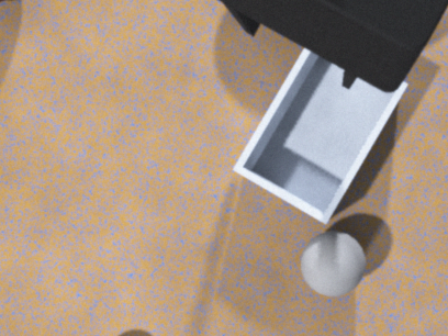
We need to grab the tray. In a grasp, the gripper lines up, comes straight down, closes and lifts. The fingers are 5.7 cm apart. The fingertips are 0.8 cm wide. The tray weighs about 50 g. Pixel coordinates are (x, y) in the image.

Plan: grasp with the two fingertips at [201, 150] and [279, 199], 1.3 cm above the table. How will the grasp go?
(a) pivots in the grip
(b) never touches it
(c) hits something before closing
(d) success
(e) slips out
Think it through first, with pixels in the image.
Way in: a finger hits the tray at [277, 196].
Answer: c
